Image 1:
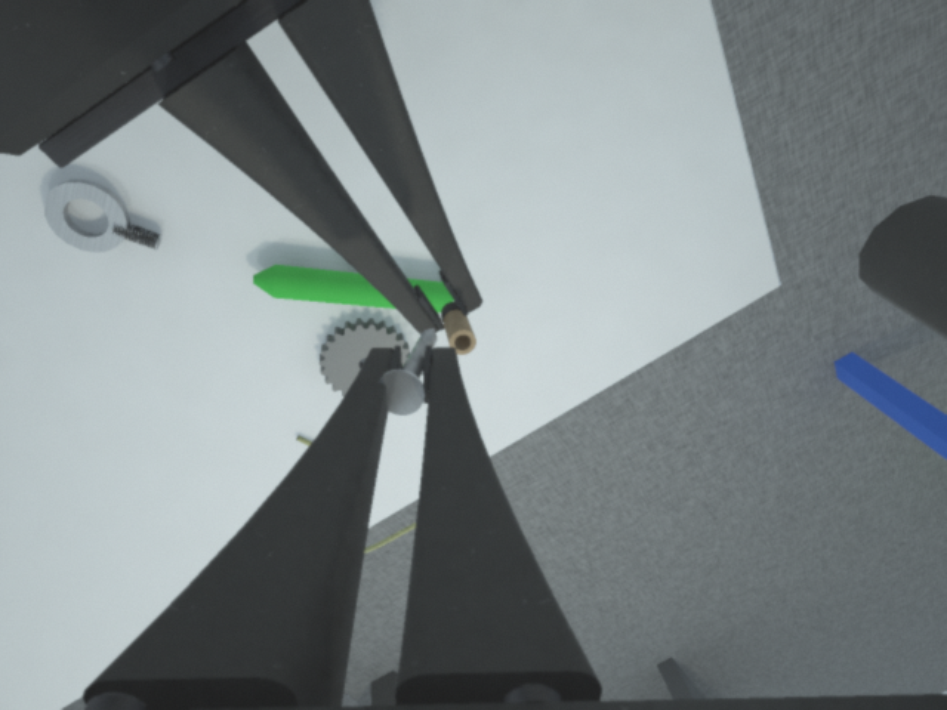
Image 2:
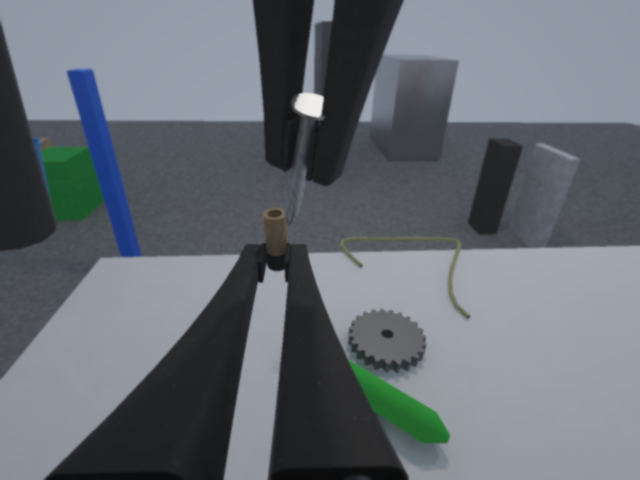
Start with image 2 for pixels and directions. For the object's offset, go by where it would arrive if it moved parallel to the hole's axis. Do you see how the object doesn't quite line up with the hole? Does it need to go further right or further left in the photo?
It needs to go further left.
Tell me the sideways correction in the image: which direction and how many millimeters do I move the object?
Left, 4.6 mm
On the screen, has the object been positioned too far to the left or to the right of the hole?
It has been positioned too far to the right.
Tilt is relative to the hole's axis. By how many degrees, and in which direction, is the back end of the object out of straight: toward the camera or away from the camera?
13.0°, toward the camera
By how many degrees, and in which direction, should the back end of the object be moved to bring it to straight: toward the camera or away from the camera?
13.0°, away from the camera
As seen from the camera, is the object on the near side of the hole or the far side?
near
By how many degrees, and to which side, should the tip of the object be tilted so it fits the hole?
9.3° to the right
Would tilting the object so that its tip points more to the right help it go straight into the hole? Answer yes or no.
yes
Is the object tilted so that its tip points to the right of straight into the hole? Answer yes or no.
no
